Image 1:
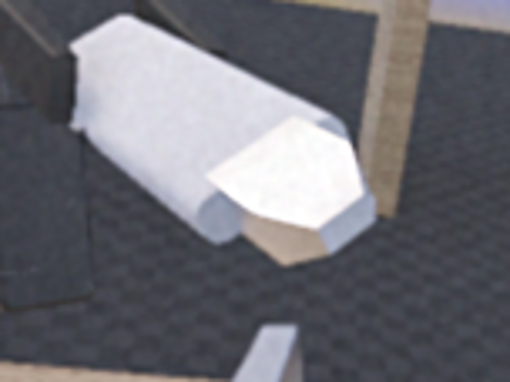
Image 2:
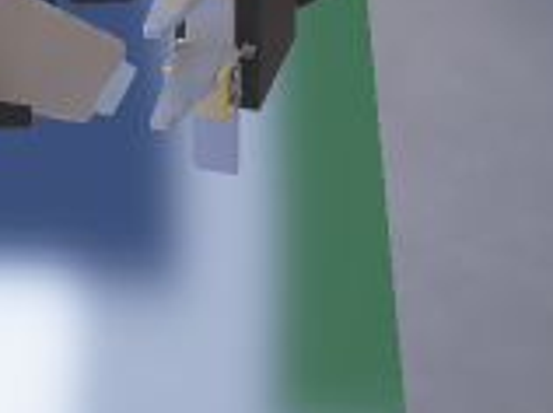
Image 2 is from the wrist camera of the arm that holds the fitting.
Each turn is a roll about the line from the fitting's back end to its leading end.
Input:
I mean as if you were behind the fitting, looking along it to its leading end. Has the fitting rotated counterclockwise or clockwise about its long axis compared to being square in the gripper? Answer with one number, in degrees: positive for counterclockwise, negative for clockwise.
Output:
-30
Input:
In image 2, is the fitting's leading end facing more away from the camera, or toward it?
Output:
away
